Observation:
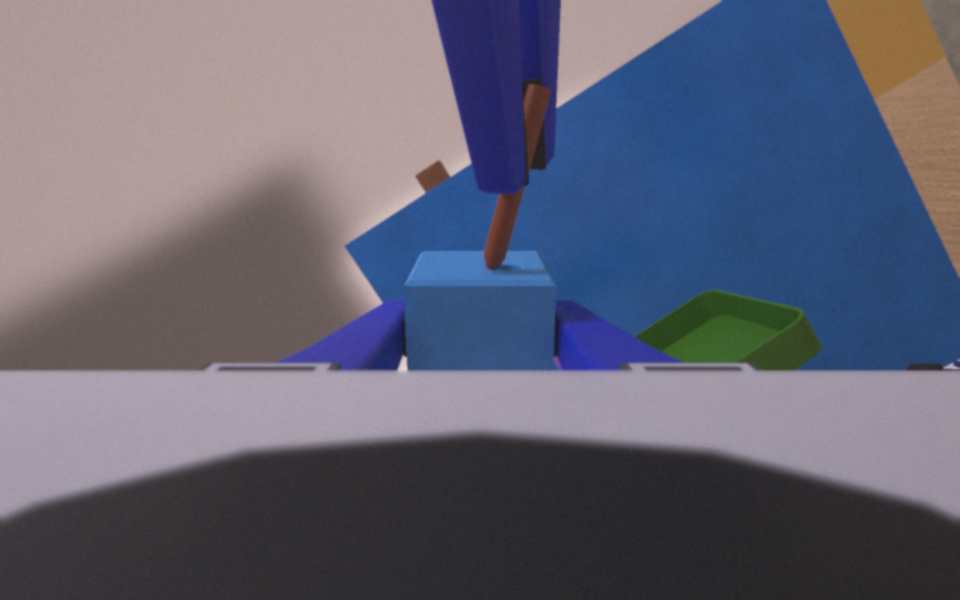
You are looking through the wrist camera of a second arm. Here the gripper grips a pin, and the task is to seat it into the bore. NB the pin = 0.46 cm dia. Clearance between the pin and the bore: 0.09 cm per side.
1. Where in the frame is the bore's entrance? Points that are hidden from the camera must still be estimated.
(508, 267)

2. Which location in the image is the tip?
(490, 269)

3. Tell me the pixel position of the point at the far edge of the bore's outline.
(507, 264)

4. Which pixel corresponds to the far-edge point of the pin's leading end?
(490, 268)

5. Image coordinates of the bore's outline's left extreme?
(493, 266)

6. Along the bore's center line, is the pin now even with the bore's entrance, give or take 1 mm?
yes

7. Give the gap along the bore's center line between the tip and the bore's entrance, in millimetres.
0.7 mm

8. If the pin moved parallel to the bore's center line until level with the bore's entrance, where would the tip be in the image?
(490, 272)

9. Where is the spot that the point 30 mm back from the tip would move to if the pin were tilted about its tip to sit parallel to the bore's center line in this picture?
(491, 116)

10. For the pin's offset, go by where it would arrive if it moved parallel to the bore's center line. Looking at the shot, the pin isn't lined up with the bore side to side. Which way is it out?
Left

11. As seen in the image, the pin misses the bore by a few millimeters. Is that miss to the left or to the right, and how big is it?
To the left, 3.6 mm

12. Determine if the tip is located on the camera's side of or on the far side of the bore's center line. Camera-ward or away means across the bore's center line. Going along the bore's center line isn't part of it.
camera's side

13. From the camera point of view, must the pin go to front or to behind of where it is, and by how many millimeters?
To behind, 5.7 mm

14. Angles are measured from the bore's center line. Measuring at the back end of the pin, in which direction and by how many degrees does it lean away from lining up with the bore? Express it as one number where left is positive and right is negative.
-15°

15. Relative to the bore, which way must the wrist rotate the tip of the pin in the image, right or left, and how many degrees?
Right, 15 degrees
